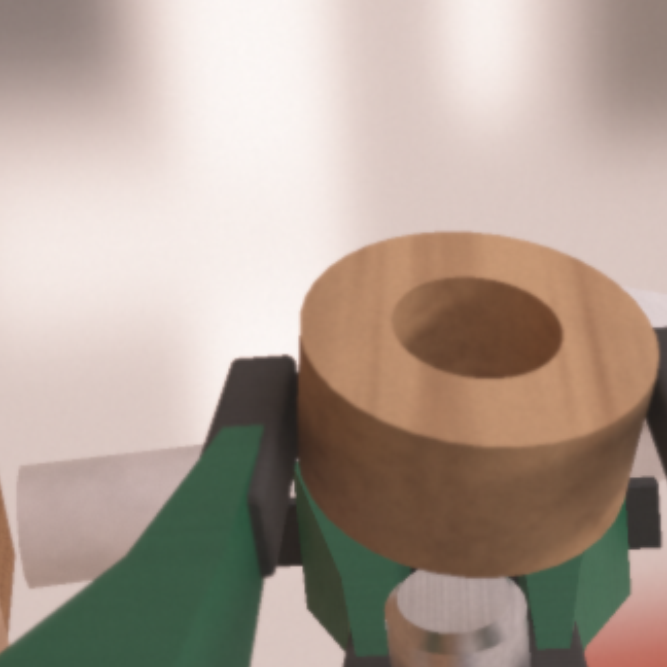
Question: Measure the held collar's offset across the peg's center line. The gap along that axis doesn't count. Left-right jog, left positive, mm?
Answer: 2.6 mm
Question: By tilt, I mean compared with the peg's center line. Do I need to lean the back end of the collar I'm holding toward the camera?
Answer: No.
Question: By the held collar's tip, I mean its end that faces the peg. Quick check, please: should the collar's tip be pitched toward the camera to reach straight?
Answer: Yes
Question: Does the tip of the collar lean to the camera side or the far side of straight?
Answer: It leans to the far side, by 13°.
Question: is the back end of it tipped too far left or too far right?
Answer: right
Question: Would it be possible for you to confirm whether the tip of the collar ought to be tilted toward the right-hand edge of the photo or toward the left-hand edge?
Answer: It ought to be tilted toward the right-hand edge.
